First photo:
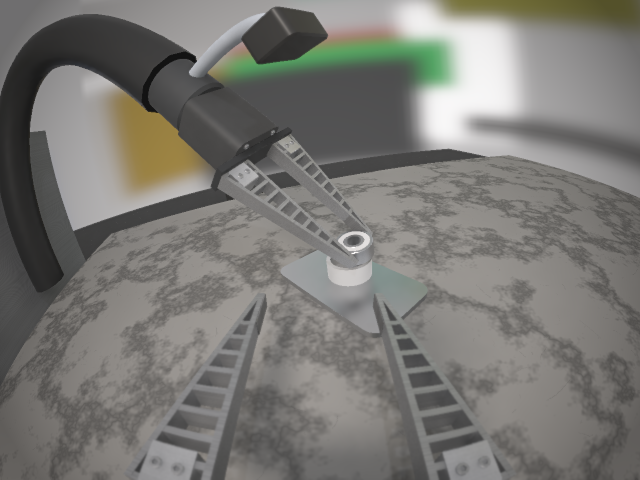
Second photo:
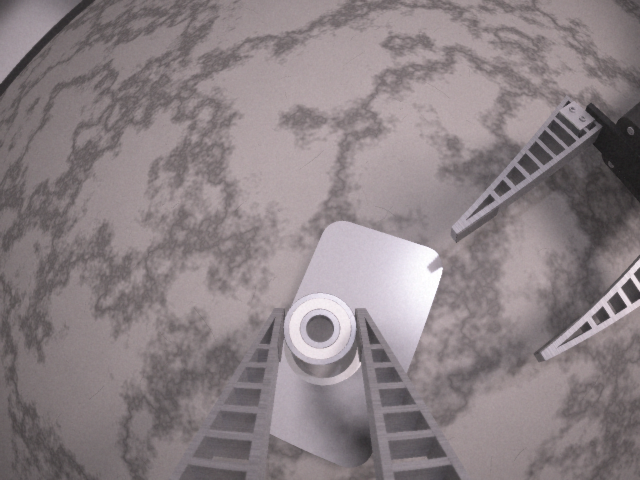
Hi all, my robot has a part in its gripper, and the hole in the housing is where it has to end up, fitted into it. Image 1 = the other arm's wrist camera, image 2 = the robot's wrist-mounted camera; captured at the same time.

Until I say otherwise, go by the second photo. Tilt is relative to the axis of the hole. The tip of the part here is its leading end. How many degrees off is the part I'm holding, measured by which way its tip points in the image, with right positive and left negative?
-10.4°
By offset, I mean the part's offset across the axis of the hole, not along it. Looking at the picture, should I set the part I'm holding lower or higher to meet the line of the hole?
lower
